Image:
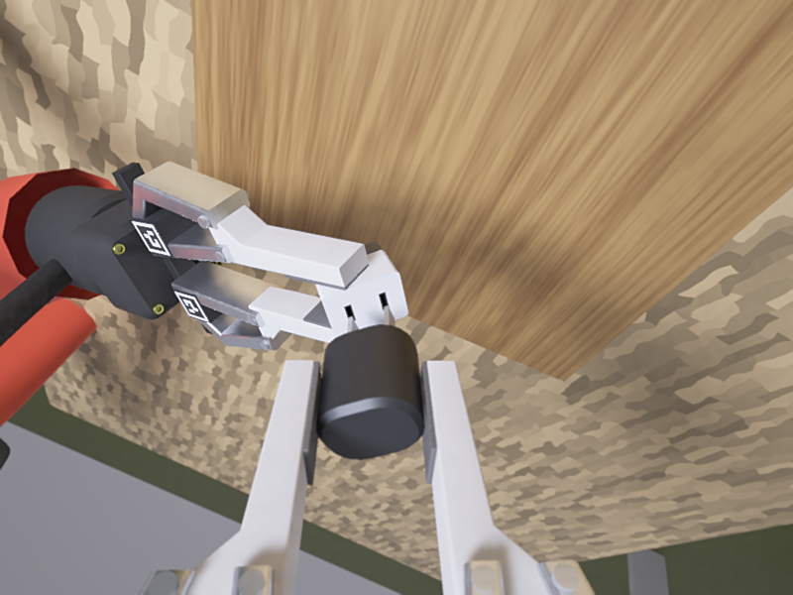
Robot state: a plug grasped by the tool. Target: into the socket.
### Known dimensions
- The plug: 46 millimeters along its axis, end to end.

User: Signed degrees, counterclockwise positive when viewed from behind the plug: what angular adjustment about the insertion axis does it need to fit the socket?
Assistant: -9

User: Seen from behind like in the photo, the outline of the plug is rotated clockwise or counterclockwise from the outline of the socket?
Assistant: counterclockwise

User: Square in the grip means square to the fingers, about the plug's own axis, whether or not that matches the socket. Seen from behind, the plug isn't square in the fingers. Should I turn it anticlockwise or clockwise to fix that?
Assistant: clockwise

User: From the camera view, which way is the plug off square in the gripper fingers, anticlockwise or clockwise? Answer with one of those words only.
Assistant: anticlockwise

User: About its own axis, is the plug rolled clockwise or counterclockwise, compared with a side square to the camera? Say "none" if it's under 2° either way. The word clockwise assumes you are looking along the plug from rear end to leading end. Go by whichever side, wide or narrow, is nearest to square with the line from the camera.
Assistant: counterclockwise

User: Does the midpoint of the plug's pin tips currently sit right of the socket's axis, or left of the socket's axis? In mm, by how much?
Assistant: 0 mm

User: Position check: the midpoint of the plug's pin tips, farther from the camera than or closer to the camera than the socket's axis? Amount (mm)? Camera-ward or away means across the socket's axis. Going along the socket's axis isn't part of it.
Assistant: 3 mm closer

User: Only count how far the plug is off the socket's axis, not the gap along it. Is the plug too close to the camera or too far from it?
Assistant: Too close

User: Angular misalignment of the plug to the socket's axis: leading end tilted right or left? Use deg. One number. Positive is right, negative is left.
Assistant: +17

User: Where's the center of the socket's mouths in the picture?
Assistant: (367, 307)

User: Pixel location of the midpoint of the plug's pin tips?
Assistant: (371, 317)

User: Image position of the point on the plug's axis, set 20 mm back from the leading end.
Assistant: (371, 361)

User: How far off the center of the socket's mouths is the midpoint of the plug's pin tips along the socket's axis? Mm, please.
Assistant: 10 mm

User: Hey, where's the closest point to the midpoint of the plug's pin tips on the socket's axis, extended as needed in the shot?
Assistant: (374, 323)

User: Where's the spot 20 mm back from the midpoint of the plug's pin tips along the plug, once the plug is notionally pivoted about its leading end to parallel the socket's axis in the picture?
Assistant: (390, 355)

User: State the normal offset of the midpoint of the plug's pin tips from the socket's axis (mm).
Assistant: 3
